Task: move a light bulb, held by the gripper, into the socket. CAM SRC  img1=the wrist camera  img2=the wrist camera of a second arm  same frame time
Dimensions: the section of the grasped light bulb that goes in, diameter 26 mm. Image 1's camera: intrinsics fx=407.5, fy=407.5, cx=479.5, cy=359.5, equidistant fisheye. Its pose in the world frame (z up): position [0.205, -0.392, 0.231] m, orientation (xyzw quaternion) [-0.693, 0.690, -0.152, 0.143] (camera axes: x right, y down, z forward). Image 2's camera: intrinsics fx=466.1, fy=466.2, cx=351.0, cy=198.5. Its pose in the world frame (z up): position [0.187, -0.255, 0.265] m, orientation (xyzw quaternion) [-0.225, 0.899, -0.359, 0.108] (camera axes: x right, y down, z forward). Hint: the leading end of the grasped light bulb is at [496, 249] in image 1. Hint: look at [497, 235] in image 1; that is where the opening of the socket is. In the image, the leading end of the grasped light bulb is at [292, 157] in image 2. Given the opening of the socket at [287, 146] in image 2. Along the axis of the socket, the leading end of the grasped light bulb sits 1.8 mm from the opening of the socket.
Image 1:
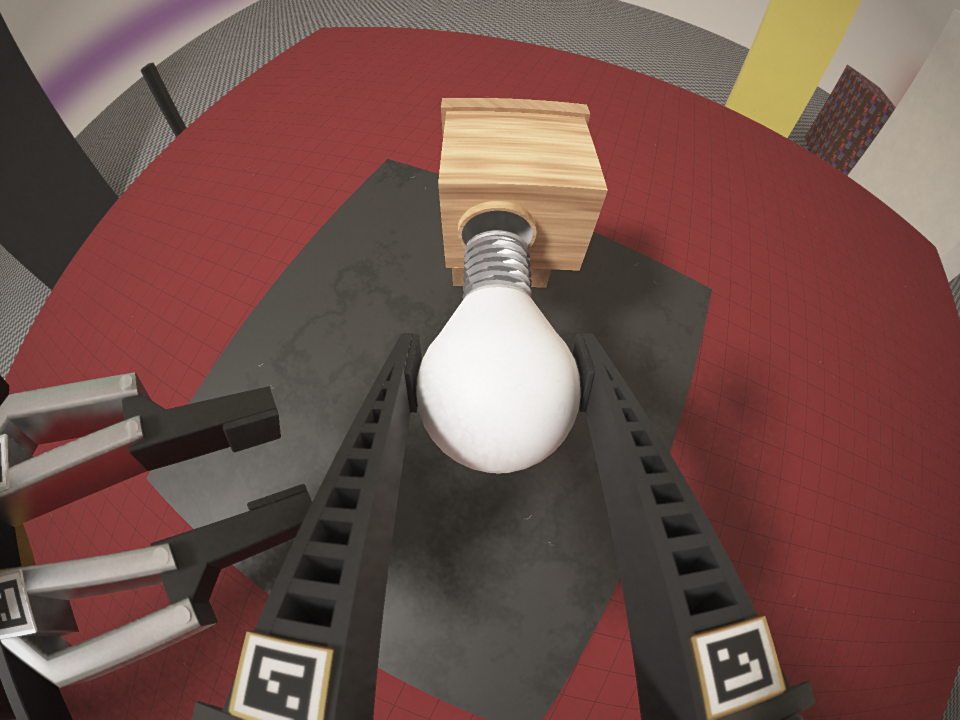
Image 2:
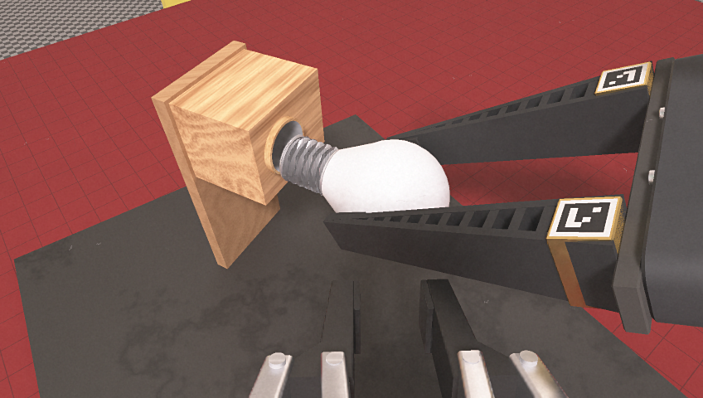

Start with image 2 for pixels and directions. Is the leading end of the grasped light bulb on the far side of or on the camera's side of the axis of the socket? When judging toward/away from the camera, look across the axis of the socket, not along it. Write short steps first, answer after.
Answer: Image 2: leading end at [292, 157], socket at [287, 146]
Image 1: leading end at [496, 249], socket at [497, 235]
Let g be the gap along the axis, d the offset away from image 2's camera, and s the offset downward in image 2
s ≈ 4.3 mm
In image 2 it looks 4.0 mm out along the axis: 0.86 g + 0.5 d - 0.01 s = 4.0
In image 1 it looks -0.3 mm across the axis (right is positive): 0.63 d - 0.78 s = -0.3
Solving: g = 1.9 mm, d = 4.8 mm
Answer: far side
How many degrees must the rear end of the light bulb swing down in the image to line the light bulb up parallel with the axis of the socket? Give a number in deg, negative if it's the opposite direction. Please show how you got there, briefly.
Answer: Leading end at [292, 157]
50 mm back along its center line: [377, 190]
If it were straight, that would be at [377, 187]
The difference has a component of 2.8 px down in the image
At about 2.05 px/mm, that's 2.8 / 2.05 = 1.4 mm
Its rear end leans asin(1.4 / 50) = 2° that way, so its leading end points up in the image
Answer: -2
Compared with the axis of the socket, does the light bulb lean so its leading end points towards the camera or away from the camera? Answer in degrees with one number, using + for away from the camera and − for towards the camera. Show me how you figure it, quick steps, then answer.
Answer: If it were straight, the light bulb would be seen about 61° from end-on
It's seen about 62° from end-on
Its rear end leans 62 - 61 = 1° away from the camera, so its leading end points towards the camera
Answer: -1
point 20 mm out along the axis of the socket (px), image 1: [498, 277]
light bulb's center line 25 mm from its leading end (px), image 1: [497, 303]
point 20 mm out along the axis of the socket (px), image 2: [320, 158]
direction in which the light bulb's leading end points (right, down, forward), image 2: [-0.87, -0.35, 0.34]
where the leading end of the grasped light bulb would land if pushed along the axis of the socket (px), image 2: [289, 156]
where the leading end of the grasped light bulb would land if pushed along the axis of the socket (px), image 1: [496, 245]
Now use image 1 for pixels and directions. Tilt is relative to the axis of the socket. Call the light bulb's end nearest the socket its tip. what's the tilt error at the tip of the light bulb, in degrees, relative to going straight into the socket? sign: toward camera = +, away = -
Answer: +2°
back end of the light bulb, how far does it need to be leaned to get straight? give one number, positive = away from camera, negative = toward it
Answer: -2°
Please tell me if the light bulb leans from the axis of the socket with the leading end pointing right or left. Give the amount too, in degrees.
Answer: 1 deg right
